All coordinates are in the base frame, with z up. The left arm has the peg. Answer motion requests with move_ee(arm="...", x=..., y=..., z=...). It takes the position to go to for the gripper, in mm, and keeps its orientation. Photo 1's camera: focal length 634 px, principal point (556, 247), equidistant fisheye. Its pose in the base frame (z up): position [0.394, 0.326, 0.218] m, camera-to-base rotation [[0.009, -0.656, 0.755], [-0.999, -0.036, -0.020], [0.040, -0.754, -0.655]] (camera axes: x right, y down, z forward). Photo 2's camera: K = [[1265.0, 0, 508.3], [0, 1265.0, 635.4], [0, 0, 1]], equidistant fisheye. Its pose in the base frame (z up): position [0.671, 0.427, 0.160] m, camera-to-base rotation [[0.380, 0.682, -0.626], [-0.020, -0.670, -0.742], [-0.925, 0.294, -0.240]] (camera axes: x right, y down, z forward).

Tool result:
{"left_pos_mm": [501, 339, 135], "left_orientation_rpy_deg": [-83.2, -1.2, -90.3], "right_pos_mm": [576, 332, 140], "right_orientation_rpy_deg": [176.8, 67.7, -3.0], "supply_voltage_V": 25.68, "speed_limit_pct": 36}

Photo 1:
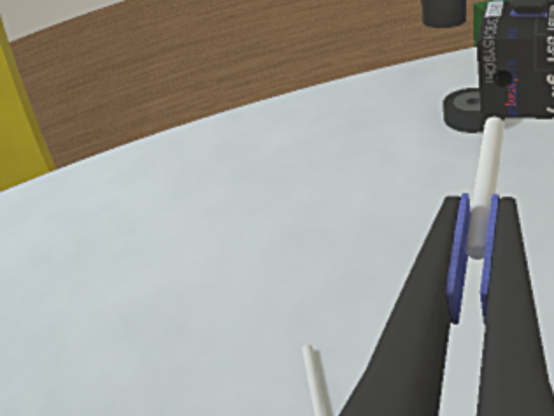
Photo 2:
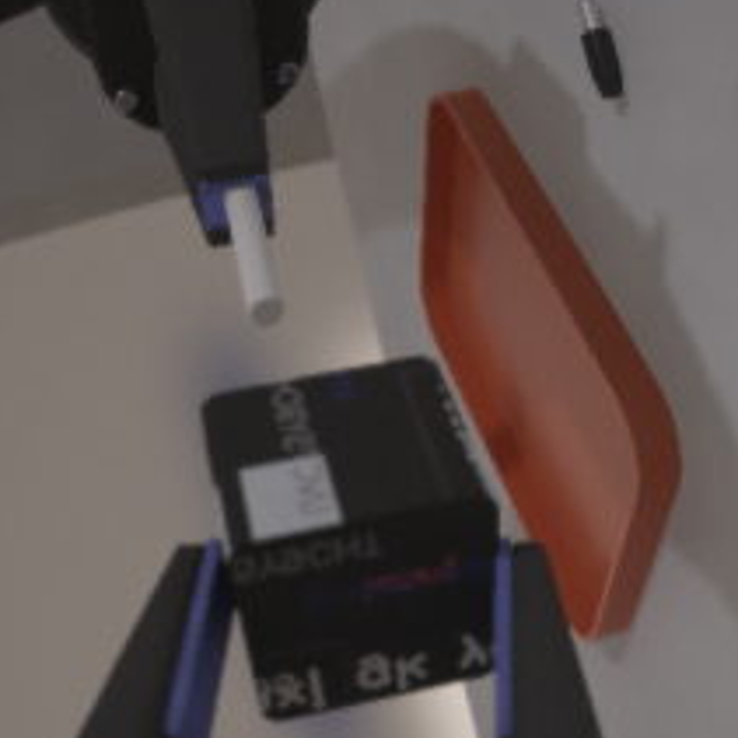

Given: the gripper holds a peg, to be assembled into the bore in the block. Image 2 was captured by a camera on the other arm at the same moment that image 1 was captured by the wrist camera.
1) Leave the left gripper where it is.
move_ee(arm="left", x=501, y=339, z=135)

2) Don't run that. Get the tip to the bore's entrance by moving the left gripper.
move_ee(arm="left", x=527, y=339, z=135)
